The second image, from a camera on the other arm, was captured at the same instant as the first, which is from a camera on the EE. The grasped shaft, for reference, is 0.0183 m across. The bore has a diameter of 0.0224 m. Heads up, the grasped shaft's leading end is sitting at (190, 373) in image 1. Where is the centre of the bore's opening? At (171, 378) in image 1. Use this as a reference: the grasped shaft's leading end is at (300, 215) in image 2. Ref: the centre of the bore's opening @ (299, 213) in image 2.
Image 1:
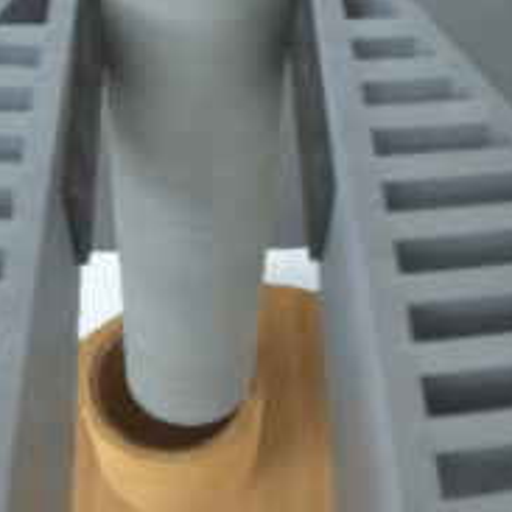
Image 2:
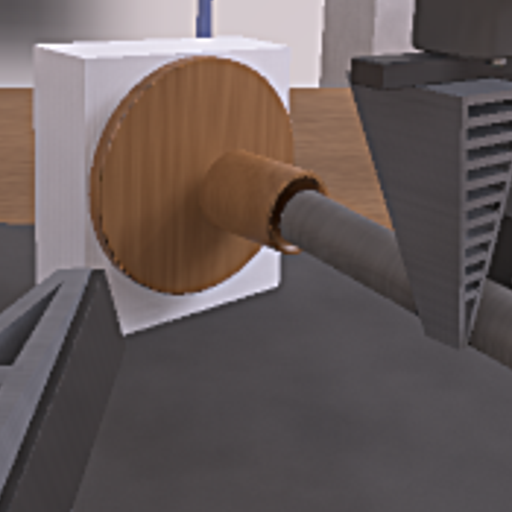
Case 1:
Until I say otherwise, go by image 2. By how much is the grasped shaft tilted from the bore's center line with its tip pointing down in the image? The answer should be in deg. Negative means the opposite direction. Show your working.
Tip at (300, 215)
50 mm back along its center line: (416, 278)
If it were straight, that would be at (421, 259)
The difference has a component of 19.8 px down in the image
At about 3.5 px/mm, that's 19.8 / 3.5 = 5.7 mm
Its back end leans asin(5.7 / 50) = 7° that way, so its tip points up in the image
So: -7
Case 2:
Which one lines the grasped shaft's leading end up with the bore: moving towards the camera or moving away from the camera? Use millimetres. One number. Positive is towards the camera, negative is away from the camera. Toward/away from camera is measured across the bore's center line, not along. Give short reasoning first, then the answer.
Image 2: tip at (300, 215), bore at (299, 213)
Image 1: tip at (190, 373), bore at (171, 378)
Let g be the gap along the axis, d the offset away from image 2's camera, and s the offset downward in image 2
s ≈ 0.6 mm
In image 2 it looks 0.5 mm out along the axis: 0.74 g + 0.68 d = 0.5
In image 1 it looks 2.7 mm across the axis (right is positive): -0.88 d + 0.48 s = 2.7
Solving: g = 3.2 mm, d = -2.7 mm
So: -2.7
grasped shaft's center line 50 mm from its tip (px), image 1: (193, 155)
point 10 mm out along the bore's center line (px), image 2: (321, 221)
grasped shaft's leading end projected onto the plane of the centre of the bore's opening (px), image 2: (293, 213)
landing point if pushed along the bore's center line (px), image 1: (190, 381)
